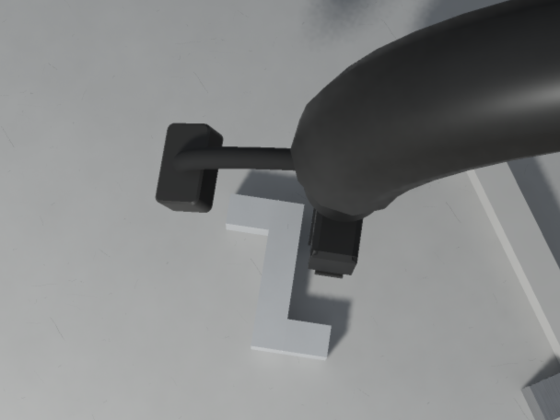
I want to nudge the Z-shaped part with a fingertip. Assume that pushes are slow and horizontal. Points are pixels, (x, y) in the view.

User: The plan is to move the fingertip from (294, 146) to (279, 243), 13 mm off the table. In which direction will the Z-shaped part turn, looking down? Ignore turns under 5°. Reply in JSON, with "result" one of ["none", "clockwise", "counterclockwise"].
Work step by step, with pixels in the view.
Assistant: In the view, it goes mostly down.
The center of mass is at (277, 276).
The push's line passes through the center of mass.
Pushing down, through the center of mass, slides it with almost no turn.
Answer: {"result": "none"}
